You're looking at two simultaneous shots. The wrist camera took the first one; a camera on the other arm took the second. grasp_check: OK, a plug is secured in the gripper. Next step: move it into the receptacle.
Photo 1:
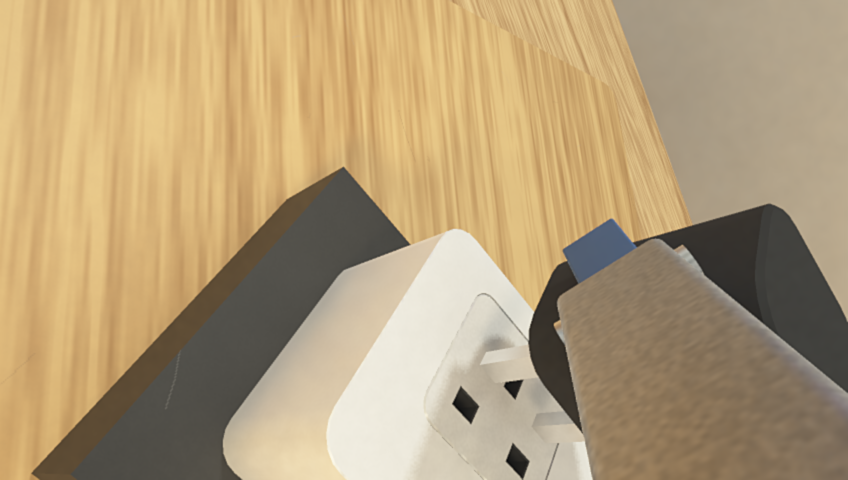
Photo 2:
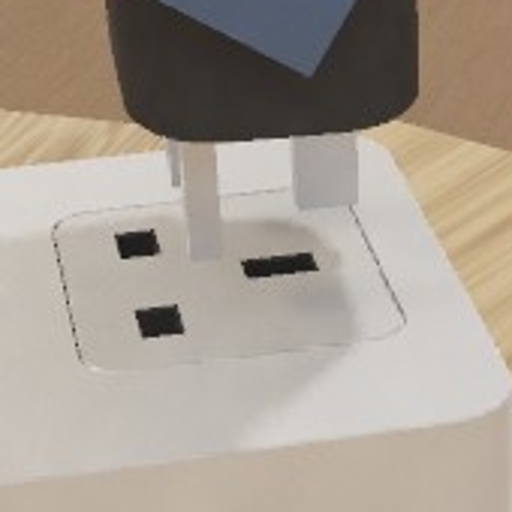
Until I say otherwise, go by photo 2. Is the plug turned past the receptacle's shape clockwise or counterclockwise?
clockwise
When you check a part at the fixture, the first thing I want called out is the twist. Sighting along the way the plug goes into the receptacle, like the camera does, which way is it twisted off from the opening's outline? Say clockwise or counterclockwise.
clockwise
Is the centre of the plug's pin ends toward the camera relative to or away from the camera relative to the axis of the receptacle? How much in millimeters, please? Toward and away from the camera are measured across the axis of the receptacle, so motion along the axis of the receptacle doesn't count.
Away, 4.2 mm
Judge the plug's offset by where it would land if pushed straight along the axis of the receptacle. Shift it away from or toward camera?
Toward
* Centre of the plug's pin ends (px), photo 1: (527, 369)
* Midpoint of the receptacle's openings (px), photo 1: (505, 402)
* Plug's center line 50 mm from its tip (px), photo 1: (728, 339)
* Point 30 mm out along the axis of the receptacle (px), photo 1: (609, 392)
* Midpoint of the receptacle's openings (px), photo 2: (221, 272)
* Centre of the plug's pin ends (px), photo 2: (268, 208)
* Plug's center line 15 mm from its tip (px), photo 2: (262, 96)
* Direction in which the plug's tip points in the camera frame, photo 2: [0.00, 0.79, 0.61]
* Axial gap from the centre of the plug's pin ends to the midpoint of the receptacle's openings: 6.6 mm
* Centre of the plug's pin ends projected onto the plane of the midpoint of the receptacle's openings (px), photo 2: (271, 254)
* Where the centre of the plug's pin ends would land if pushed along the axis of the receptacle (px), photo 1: (507, 372)
